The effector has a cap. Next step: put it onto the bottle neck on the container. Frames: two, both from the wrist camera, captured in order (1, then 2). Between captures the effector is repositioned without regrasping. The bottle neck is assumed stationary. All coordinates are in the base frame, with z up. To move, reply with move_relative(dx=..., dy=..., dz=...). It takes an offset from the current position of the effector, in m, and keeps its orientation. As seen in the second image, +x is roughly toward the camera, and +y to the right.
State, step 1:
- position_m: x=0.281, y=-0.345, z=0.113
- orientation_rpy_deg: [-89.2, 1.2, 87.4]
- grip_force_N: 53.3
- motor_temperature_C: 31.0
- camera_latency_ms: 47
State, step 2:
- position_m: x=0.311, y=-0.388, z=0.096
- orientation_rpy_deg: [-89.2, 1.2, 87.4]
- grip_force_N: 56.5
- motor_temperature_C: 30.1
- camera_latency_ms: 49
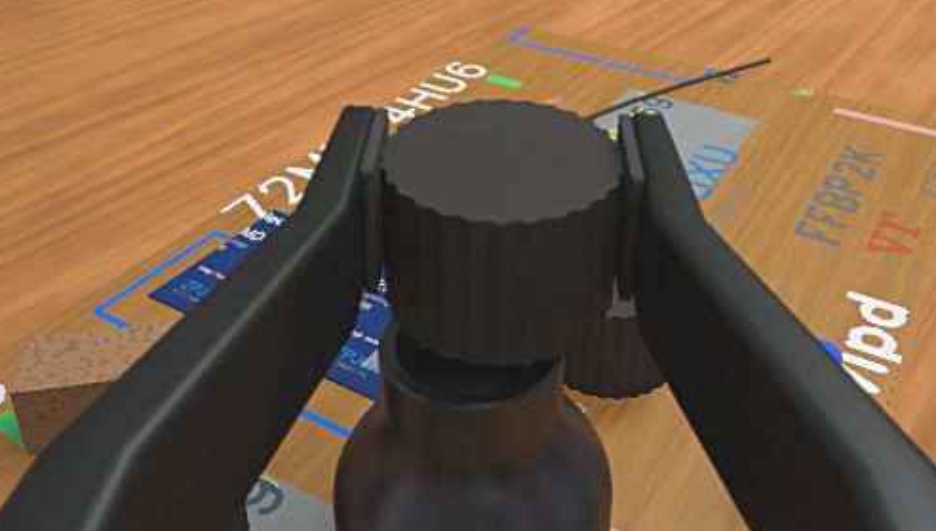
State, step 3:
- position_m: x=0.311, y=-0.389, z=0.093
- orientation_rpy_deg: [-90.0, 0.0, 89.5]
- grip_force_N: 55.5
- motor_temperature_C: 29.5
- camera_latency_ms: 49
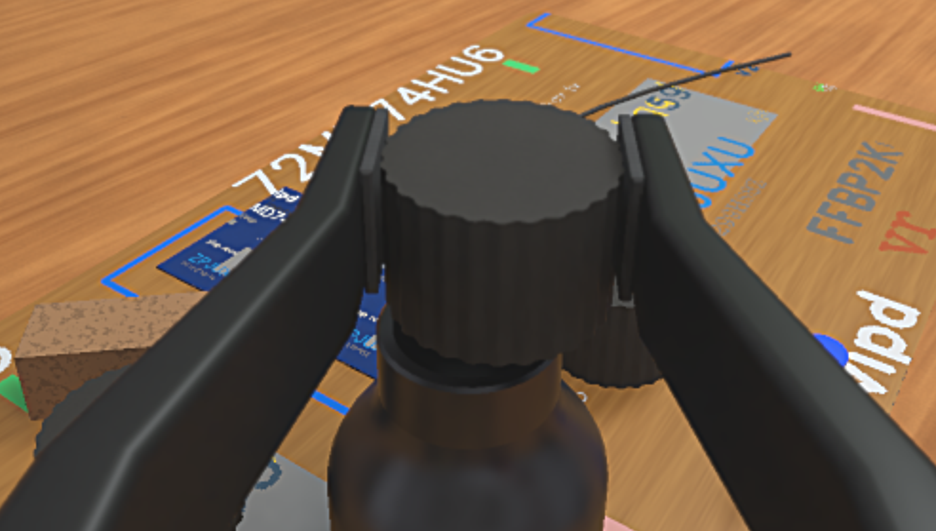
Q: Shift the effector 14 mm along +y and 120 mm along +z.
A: move_relative(dx=0.000, dy=0.014, dz=0.120)
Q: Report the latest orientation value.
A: [-90.0, 0.0, 89.5]
